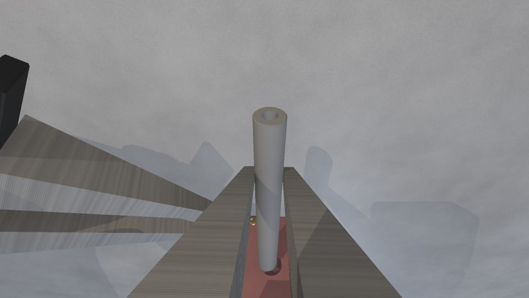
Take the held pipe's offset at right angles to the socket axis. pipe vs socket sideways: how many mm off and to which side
2.9 mm, left
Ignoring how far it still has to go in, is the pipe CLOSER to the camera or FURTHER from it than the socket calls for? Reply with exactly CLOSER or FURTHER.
FURTHER
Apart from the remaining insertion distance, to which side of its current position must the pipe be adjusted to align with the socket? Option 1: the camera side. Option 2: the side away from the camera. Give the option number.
1
